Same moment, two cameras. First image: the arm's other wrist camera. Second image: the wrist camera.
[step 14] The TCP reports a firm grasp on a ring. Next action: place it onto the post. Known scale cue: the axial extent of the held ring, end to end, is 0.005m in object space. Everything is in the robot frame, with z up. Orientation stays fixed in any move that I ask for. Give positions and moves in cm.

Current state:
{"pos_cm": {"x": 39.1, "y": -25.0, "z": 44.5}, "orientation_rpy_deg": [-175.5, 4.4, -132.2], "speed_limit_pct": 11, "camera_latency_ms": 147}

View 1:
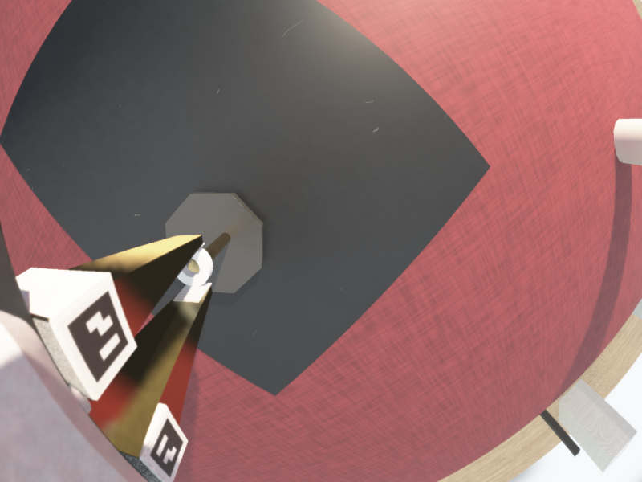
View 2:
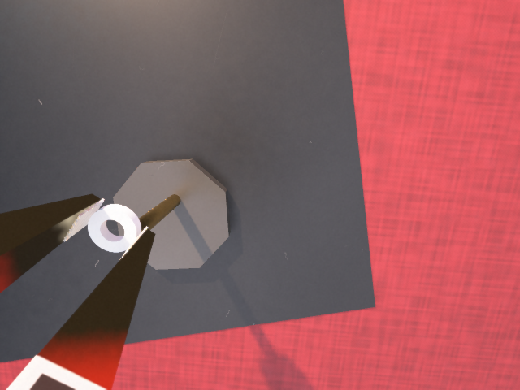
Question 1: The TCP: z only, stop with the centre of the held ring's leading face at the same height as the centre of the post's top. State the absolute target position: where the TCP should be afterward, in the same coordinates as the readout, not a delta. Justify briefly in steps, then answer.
Now at {"x": 39.1, "y": -25.0, "z": 44.5}
Move by {"x": 0.0, "y": 0.0, "z": -0.7}
x: 39.1 + 0.0 = 39.1
y: -25.0 + 0.0 = -25.0
z: 44.5 - 0.7 = 43.8
Answer: {"x": 39.1, "y": -25.0, "z": 43.8}
